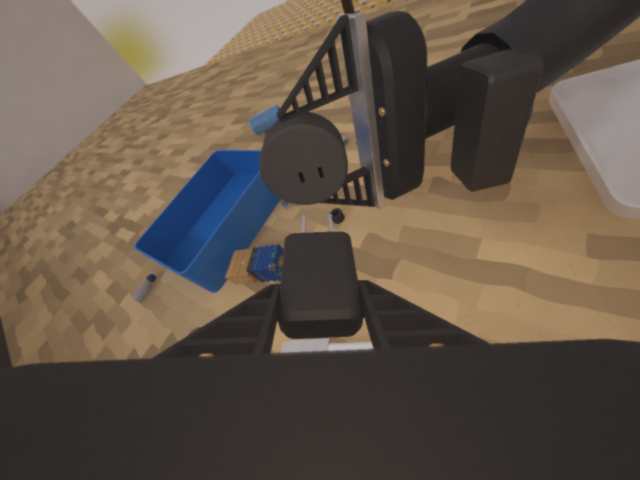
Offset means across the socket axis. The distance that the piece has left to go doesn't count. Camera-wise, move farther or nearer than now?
Farther

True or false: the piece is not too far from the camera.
True

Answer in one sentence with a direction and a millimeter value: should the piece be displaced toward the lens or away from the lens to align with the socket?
It should be displaced 3.7 mm away from the lens.

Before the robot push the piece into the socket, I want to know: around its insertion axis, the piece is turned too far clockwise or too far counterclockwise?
Too far clockwise

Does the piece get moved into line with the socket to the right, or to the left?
left
